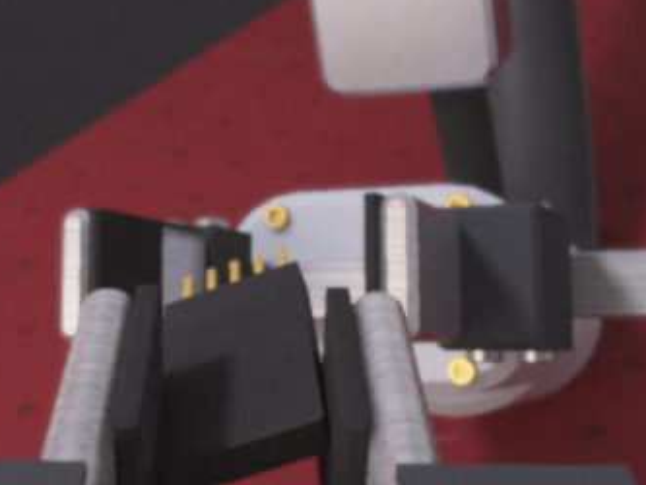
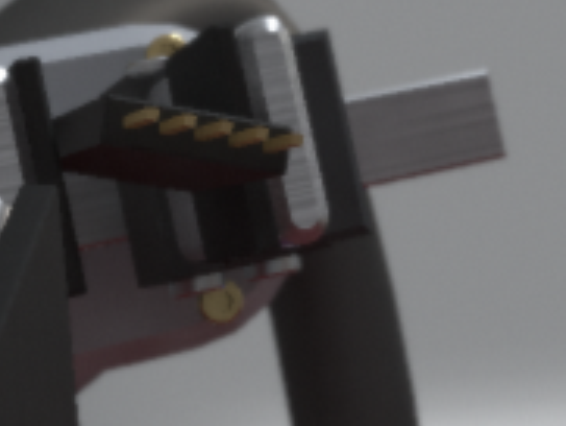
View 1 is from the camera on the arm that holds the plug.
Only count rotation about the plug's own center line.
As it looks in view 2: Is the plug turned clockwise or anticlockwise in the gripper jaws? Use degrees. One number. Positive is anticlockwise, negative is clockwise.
-20.5

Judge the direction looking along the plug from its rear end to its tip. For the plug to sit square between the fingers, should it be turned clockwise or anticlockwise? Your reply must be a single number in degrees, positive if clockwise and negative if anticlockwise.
20.5

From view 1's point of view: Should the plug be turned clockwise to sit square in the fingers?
yes
